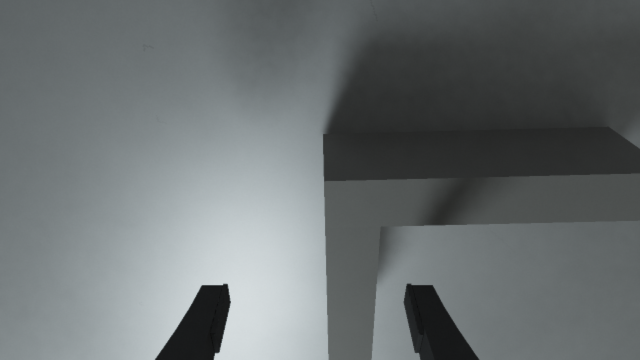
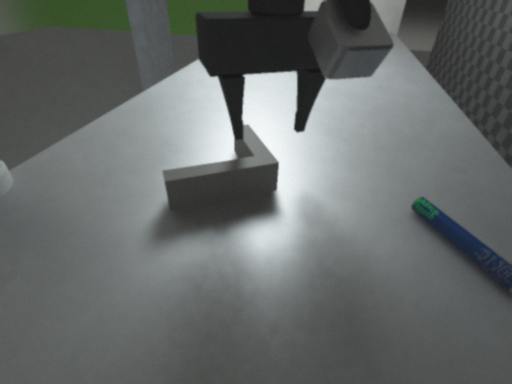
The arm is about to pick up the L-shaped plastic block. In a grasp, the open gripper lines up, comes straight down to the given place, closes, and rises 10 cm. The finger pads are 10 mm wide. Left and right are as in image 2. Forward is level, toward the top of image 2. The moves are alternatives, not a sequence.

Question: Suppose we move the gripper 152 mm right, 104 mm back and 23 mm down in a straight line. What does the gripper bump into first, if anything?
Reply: Nothing

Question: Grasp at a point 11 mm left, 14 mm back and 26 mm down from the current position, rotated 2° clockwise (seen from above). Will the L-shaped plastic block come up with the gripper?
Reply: Yes

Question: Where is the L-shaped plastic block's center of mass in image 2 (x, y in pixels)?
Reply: (235, 168)
